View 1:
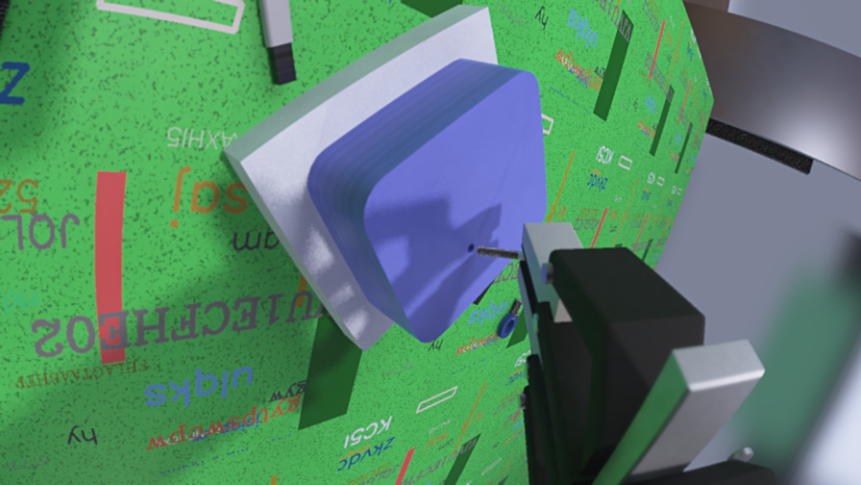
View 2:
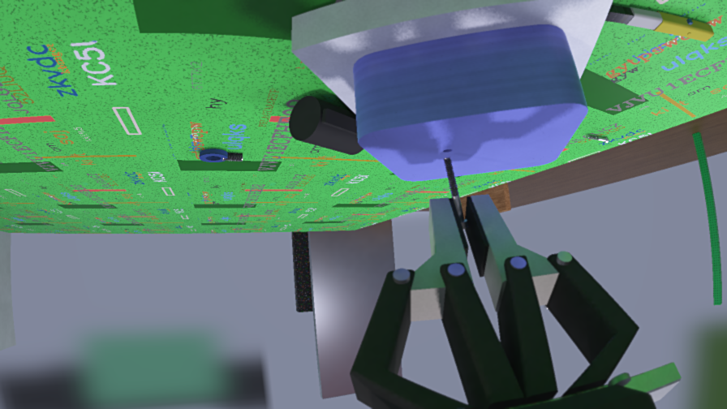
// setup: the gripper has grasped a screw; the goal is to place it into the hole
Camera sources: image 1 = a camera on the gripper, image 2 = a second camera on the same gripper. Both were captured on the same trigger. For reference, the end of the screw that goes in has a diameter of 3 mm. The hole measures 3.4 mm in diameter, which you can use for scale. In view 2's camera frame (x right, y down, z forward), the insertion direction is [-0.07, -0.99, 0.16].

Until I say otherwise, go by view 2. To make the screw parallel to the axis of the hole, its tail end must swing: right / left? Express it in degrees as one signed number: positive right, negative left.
-6

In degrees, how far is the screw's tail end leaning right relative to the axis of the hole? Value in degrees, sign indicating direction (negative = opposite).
6

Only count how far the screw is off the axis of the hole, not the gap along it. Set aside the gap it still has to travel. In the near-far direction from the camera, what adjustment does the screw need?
Move it nearer the camera.

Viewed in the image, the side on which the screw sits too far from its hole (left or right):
Left

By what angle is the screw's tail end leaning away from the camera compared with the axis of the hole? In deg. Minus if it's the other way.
19

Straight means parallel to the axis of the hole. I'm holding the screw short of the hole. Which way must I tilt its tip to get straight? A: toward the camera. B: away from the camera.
B
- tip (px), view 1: (478,250)
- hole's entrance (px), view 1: (470,248)
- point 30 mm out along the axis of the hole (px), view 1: (547,289)
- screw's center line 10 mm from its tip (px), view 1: (507,254)
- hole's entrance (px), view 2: (447,150)
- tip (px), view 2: (446,157)
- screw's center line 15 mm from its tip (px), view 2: (456,198)
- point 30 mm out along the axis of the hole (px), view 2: (457,235)
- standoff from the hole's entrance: 2.2 mm
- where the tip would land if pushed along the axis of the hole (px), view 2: (446,151)
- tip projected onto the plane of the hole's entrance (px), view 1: (473,247)

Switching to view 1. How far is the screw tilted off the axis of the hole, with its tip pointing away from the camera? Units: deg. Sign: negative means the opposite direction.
-6

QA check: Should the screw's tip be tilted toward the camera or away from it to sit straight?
The tip should be tilted 6° away from the camera.
